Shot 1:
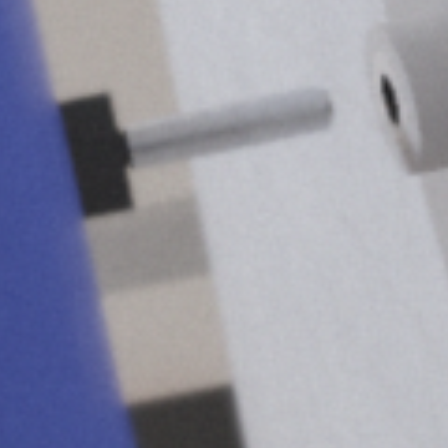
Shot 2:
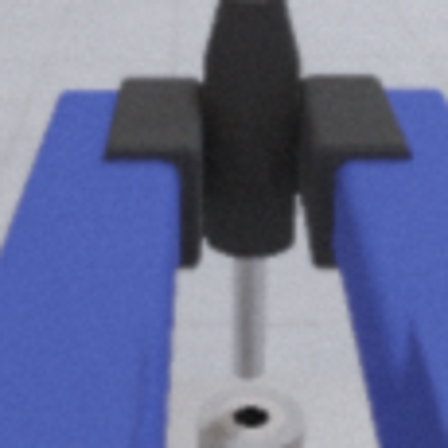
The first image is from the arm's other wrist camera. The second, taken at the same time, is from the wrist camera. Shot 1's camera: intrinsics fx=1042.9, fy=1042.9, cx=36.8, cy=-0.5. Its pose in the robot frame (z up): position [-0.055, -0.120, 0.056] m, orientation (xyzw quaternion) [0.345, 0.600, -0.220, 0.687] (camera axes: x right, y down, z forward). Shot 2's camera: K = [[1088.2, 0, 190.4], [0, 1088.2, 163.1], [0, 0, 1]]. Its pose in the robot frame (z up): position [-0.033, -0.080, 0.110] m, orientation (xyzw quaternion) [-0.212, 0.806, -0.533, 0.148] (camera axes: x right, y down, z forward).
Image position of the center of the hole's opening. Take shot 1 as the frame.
[390, 99]
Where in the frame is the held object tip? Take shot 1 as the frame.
[329, 106]
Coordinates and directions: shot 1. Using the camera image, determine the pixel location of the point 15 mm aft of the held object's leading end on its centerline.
[156, 142]
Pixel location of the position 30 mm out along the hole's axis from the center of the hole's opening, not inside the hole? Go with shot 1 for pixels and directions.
[38, 172]
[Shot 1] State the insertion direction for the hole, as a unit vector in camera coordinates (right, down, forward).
[0.98, -0.21, -0.04]
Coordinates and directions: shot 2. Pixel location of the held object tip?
[248, 374]
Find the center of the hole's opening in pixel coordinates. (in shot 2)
[251, 416]
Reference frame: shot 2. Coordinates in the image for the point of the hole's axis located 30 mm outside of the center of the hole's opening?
[253, 184]
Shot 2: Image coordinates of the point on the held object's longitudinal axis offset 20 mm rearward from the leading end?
[249, 221]
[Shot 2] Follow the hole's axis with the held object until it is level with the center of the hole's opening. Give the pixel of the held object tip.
[248, 406]
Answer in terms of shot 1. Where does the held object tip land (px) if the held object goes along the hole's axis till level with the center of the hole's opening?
[383, 95]
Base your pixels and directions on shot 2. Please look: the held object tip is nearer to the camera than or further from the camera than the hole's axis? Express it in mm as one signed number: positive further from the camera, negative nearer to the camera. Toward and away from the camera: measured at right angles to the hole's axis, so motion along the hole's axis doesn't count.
2.0
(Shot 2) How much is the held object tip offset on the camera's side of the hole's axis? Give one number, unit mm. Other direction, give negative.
-2.0
